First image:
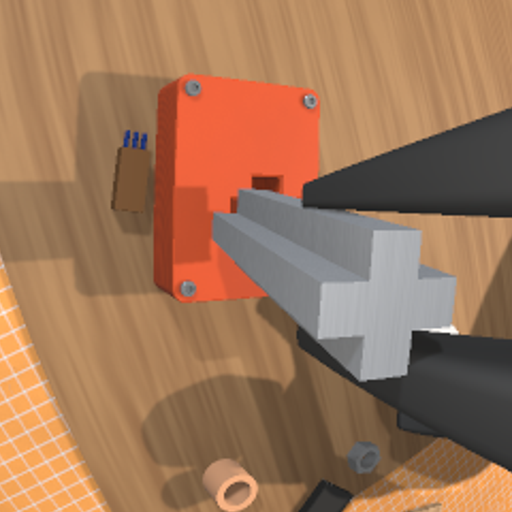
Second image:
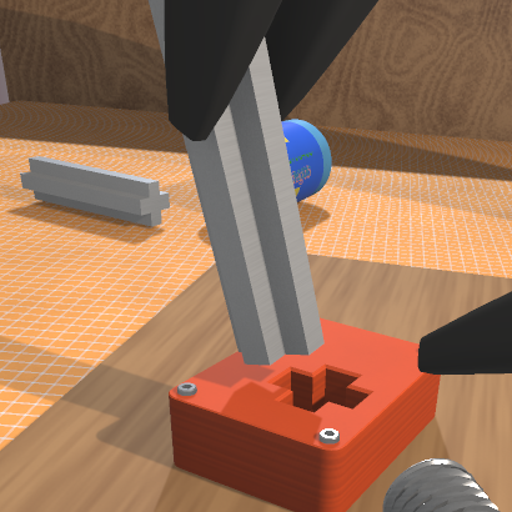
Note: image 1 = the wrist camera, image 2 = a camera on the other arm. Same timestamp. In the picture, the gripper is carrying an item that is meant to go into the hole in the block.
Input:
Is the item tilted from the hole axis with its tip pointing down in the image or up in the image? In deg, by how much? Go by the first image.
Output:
5° up
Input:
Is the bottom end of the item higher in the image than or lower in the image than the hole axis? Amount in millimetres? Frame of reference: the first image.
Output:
5.0 mm lower
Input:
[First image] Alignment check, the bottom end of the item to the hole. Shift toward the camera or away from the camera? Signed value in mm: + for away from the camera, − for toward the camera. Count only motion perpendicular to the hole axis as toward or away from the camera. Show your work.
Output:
The first image: tip at (249, 226), hole at (266, 215)
The second image: tip at (280, 347), hole at (320, 386)
Let g be the gap along the axis, d the offset away from the first image's camera, and s the offset downward in the first image
s ≈ 5.0 mm
In the first image it looks -5.5 mm out along the axis: 0.48 g + 0.88 d - 0.02 s = -5.5
In the second image it looks 11.7 mm out along the axis: 0.89 g - 0.27 d - 0.36 s = 11.7
Solving: g = 11.4 mm, d = -12.4 mm
=> +12.4
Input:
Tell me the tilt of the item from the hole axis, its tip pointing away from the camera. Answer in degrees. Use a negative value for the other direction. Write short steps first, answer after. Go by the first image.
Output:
Tip at (249, 226)
50 mm back along its center line: (293, 252)
If it were straight, that would be at (331, 240)
The difference has a component of 32.8 px toward the camera
At about 3.04 px/mm, that's 32.8 / 3.04 = 10.8 mm
Its rear end leans asin(10.8 / 50) = 12° that way, so its tip points away from the camera
=> +12
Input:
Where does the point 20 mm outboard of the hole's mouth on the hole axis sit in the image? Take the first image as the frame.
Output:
(293, 218)
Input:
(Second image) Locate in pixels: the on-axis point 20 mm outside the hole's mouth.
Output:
(322, 328)
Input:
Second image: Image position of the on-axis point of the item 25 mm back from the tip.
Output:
(263, 270)
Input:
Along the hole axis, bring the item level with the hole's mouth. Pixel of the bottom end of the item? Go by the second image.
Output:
(280, 380)
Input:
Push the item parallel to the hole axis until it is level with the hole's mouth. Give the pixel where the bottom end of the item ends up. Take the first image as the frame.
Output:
(236, 224)
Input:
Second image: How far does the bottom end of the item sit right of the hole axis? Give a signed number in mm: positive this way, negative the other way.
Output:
-12.8
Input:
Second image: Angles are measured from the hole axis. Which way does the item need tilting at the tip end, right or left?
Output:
Left
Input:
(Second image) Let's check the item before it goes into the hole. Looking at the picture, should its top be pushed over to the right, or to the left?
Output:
Right
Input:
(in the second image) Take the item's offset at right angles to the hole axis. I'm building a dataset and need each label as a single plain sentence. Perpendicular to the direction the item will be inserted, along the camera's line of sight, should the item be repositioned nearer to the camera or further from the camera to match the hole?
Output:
It should be repositioned nearer to the camera.
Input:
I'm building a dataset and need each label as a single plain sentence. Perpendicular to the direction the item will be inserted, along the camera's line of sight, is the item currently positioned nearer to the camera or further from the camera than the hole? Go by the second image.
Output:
It is positioned further from the camera.
